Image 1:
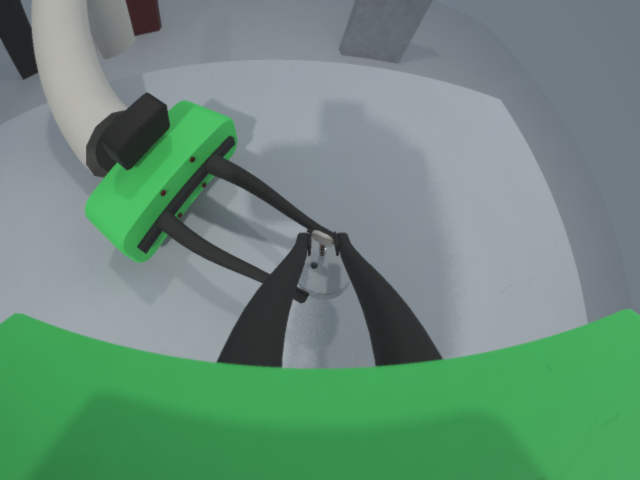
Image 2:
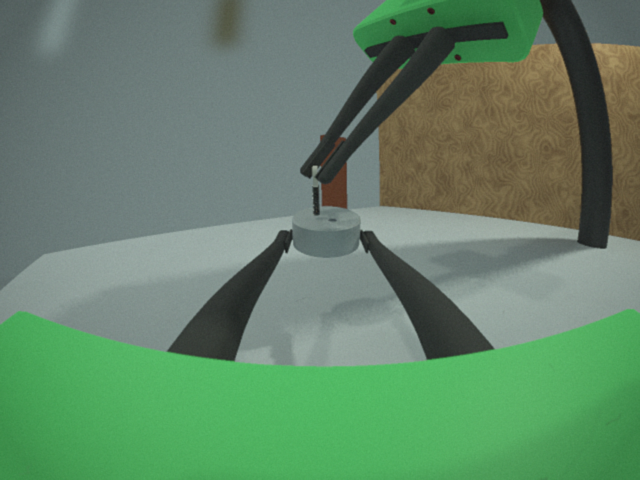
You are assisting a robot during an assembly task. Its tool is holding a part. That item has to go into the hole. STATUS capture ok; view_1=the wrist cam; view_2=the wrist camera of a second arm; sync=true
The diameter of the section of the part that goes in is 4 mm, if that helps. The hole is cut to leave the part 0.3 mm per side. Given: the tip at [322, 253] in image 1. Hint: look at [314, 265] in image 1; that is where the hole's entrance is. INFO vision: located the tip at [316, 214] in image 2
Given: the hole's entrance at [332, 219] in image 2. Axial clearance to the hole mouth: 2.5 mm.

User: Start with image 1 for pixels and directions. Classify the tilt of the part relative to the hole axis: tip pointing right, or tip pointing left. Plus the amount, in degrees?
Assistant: 0.3° right

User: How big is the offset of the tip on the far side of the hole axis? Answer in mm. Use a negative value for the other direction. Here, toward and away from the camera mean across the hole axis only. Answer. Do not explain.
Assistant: +7

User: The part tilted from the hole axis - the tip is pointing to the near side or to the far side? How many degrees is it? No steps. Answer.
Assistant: 1.6° to the near side

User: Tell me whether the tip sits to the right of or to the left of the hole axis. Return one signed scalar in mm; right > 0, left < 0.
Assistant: +5

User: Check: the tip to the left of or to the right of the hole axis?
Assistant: Right
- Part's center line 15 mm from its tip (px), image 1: [322, 243]
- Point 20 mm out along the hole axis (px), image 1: [313, 253]
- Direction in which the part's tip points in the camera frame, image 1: [0.00, 0.44, 0.90]
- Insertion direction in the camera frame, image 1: [-0.01, 0.41, 0.91]
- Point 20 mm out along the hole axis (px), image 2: [333, 183]
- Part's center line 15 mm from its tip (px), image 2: [315, 187]
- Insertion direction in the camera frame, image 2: [0.00, 0.91, 0.41]
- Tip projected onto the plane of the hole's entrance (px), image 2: [316, 219]
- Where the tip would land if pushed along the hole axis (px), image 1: [322, 254]

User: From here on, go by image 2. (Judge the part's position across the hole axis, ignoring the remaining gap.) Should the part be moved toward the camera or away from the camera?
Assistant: toward the camera

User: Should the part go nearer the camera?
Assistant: Yes
